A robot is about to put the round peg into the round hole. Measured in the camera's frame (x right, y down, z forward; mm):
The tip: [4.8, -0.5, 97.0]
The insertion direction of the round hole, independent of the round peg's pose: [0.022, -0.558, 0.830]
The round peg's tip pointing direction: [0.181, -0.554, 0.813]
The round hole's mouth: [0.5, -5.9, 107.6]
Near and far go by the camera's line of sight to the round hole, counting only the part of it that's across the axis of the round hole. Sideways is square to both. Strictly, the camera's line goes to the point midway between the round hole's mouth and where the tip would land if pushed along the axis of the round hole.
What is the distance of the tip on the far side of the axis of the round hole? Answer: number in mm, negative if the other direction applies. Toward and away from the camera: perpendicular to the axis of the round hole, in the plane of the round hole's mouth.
-1.4

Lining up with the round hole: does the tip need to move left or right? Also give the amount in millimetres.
left, 4.6 mm

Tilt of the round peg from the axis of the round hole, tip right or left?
right
